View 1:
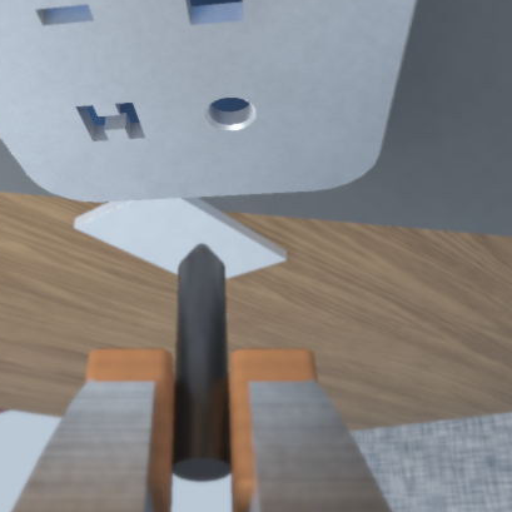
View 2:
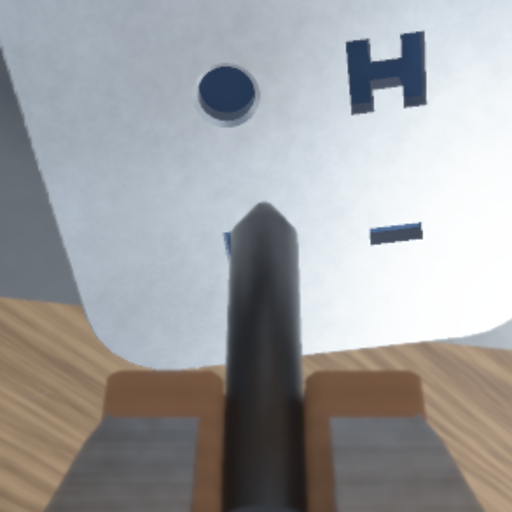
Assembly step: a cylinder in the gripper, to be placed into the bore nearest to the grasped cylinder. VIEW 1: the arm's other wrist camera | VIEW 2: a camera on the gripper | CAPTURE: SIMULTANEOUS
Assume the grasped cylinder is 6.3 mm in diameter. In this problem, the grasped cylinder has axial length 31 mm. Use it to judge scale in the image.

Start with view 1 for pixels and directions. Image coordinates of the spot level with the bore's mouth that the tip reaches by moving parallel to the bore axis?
[204, 106]
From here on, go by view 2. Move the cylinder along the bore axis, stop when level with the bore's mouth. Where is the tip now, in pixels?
[260, 110]
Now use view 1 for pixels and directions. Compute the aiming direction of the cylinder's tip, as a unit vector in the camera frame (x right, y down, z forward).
[0.00, -0.77, 0.63]
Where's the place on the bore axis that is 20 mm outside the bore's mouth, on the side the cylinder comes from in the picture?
[230, 229]
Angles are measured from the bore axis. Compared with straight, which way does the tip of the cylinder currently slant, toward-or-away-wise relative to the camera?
Away from the camera
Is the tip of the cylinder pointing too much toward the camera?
No
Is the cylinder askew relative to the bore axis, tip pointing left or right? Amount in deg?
Left, 1 degree
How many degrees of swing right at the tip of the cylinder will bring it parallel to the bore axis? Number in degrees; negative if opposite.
1
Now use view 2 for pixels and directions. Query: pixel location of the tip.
[264, 209]
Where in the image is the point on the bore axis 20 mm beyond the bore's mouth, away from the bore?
[222, 173]
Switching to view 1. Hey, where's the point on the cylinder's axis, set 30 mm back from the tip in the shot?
[201, 458]
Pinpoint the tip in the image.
[201, 248]
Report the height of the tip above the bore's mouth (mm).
23.9 mm
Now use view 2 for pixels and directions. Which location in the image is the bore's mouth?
[226, 96]
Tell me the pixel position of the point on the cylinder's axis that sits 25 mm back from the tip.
[264, 445]
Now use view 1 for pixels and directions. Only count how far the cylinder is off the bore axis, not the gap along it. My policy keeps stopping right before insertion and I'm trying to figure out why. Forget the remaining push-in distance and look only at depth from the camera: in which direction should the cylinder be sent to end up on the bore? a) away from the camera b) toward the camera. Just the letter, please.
a
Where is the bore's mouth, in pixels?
[230, 114]
